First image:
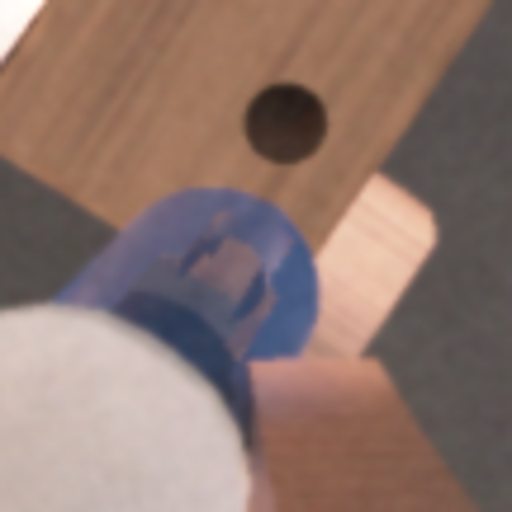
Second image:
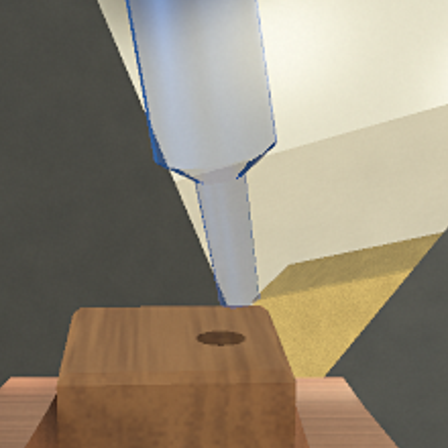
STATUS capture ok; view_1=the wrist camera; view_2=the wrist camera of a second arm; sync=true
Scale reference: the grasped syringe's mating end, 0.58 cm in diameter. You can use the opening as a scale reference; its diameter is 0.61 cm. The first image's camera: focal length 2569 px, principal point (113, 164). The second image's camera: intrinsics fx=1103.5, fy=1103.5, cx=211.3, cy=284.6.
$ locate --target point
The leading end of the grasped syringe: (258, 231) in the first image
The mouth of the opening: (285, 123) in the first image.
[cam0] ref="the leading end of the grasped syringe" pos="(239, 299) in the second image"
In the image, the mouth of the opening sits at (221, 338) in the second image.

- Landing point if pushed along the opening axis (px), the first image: (254, 211)
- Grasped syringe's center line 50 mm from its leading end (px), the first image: (106, 435)
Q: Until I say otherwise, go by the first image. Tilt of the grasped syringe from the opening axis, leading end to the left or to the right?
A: Right
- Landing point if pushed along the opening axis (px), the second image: (239, 354)
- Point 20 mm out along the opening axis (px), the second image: (222, 177)
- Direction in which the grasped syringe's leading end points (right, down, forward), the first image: [0.21, -0.19, 0.96]
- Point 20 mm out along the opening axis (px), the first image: (302, 177)
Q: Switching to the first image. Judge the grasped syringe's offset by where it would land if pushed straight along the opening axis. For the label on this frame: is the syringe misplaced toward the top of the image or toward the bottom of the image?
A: Bottom
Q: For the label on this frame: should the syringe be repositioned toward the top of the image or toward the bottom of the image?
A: Top
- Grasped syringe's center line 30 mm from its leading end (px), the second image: (198, 41)
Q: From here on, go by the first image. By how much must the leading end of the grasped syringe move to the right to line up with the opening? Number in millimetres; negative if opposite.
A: 2.2
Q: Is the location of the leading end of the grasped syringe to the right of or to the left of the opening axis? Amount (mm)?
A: Left, 2.2 mm
